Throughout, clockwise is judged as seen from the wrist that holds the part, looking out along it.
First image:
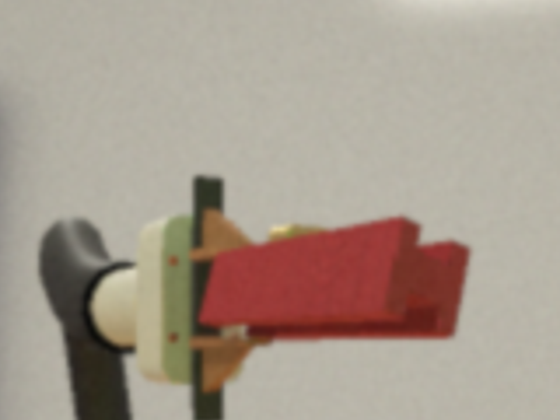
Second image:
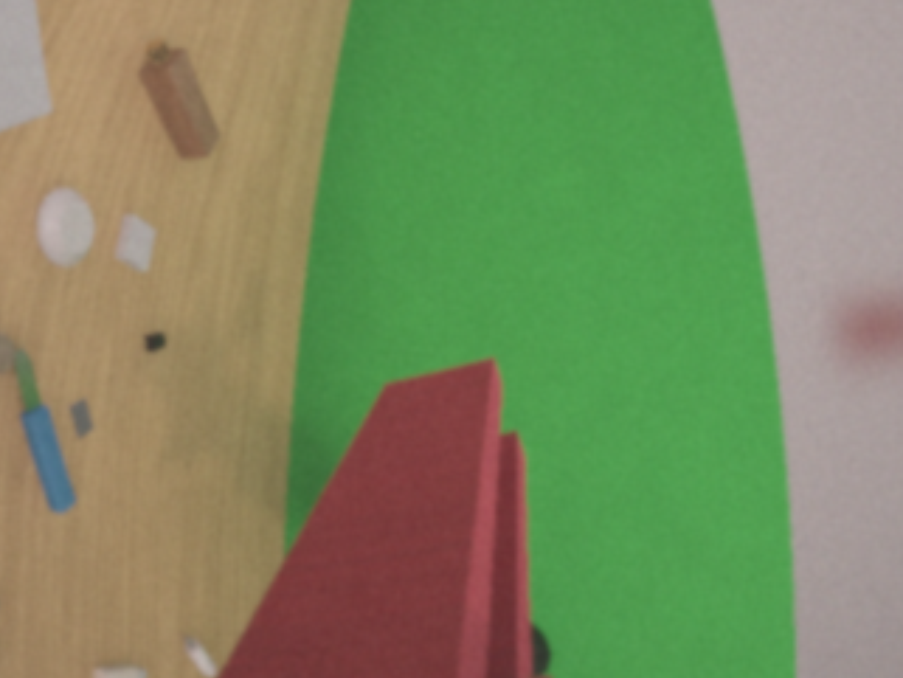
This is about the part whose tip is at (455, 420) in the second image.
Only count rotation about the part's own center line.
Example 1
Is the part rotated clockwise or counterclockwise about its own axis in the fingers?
Counterclockwise

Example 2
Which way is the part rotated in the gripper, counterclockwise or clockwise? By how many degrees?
Counterclockwise, 15 degrees
